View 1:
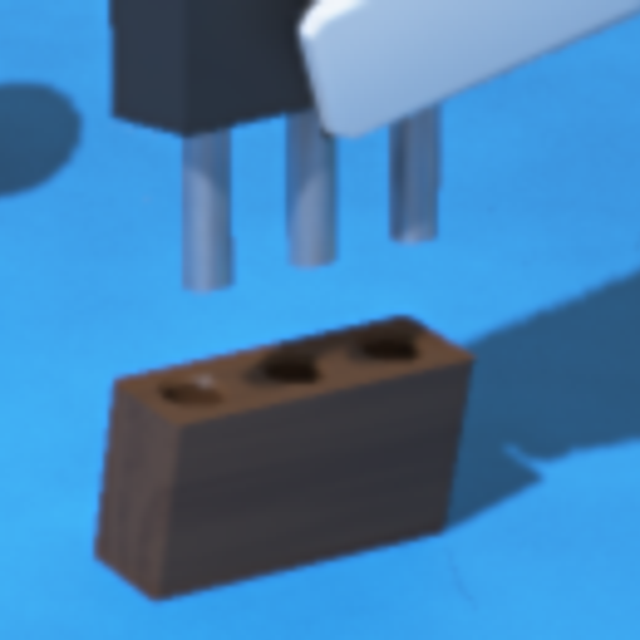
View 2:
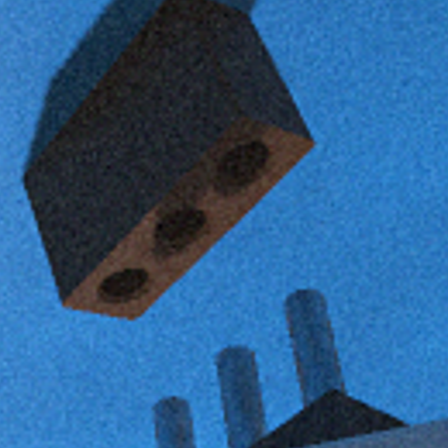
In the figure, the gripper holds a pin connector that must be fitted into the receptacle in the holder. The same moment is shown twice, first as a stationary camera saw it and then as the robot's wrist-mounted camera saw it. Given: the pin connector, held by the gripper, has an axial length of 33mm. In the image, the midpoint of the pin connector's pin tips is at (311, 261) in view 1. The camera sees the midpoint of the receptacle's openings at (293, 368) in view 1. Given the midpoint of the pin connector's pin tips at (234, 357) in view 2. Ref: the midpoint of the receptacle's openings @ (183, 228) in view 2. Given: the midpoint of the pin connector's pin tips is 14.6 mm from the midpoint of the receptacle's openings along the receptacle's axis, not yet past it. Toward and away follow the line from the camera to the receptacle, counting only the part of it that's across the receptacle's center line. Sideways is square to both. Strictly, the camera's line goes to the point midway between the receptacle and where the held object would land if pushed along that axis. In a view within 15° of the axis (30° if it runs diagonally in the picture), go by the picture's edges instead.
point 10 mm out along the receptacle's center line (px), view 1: (306, 278)
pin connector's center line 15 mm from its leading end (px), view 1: (311, 112)
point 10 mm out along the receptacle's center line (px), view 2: (210, 299)
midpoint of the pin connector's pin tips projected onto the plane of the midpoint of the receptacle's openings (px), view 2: (197, 254)
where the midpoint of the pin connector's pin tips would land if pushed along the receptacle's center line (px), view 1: (292, 394)

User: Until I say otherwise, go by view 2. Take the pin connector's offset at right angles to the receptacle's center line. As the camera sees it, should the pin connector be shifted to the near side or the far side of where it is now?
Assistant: the near side

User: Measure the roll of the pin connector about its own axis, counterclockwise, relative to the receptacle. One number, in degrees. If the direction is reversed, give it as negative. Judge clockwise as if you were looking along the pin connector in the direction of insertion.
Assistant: -1

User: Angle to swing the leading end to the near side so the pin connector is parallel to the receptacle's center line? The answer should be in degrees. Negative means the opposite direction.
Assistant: 8

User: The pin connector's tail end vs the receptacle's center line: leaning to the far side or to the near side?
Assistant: near side

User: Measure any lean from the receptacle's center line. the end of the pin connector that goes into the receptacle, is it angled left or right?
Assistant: right

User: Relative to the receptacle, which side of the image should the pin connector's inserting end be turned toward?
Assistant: Left
